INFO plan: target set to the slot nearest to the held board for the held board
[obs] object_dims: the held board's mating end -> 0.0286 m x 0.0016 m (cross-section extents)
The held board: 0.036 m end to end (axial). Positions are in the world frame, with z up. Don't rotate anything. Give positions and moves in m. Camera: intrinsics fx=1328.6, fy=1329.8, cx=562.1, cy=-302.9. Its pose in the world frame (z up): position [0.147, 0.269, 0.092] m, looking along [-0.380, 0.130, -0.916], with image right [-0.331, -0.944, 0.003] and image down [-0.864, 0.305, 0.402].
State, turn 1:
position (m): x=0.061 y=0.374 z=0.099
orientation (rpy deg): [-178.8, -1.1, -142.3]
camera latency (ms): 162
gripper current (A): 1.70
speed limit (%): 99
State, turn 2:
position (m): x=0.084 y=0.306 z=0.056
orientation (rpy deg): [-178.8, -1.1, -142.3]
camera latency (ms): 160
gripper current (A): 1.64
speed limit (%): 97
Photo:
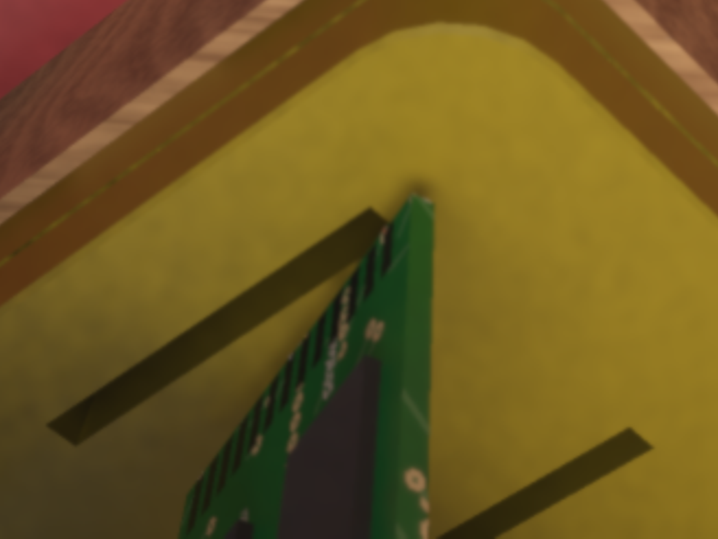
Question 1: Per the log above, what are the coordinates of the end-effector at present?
x=0.084 y=0.306 z=0.056
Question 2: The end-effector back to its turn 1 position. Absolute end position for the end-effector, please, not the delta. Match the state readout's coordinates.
x=0.061 y=0.374 z=0.099
